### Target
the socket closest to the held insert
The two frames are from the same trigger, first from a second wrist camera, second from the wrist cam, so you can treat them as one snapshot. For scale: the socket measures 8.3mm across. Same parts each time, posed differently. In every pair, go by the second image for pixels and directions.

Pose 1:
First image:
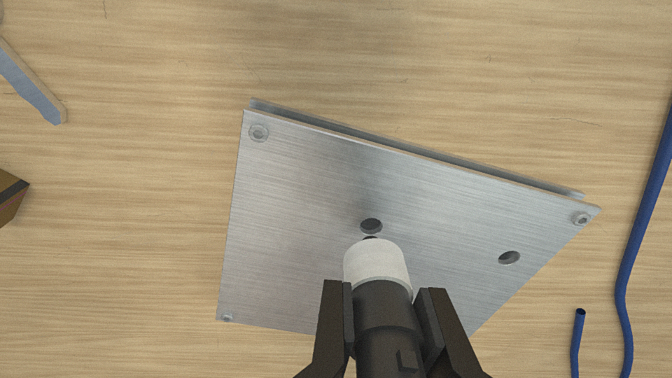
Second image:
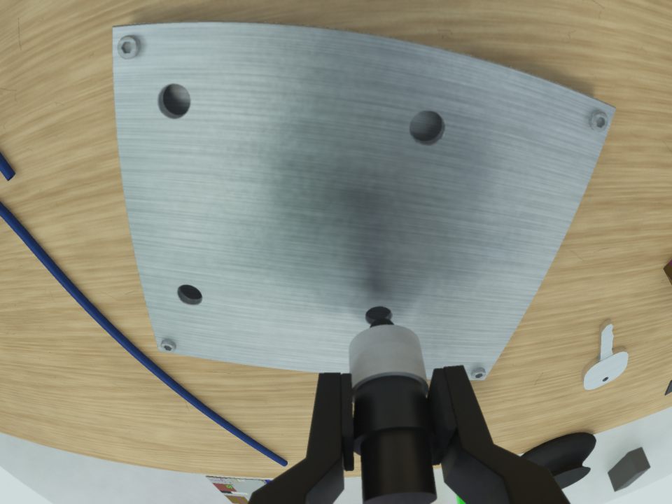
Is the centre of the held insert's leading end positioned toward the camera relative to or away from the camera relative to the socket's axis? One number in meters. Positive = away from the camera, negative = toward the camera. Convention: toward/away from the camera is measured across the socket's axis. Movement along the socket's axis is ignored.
-0.0020
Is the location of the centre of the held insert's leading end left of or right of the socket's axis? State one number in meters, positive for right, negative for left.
0.0007
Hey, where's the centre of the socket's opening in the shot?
[378, 316]

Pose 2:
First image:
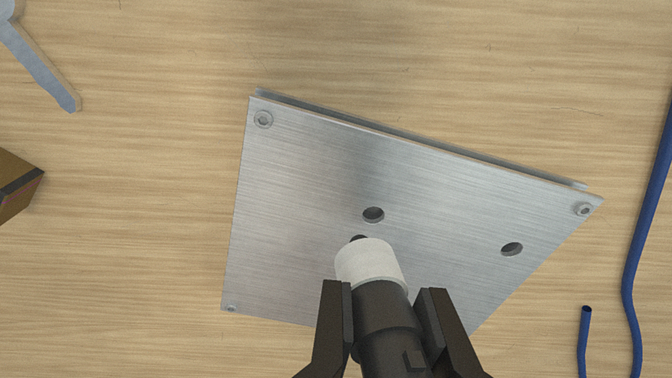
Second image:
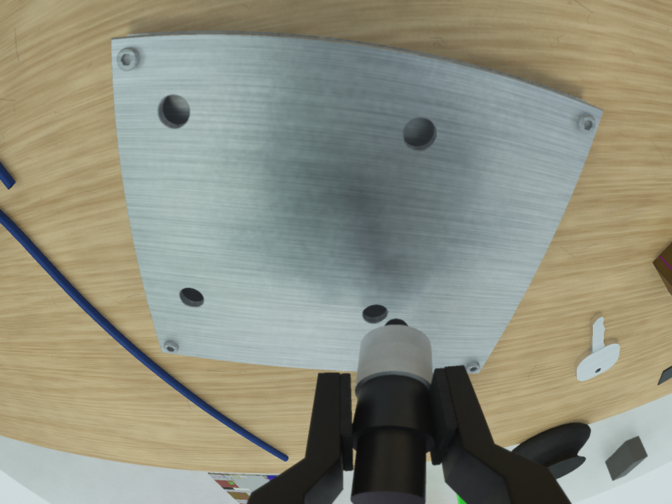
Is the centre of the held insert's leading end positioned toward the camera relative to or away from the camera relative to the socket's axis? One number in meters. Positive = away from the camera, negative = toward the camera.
-0.0035
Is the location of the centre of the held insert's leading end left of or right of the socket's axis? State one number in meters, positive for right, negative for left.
0.0059
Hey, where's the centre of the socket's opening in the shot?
[375, 314]
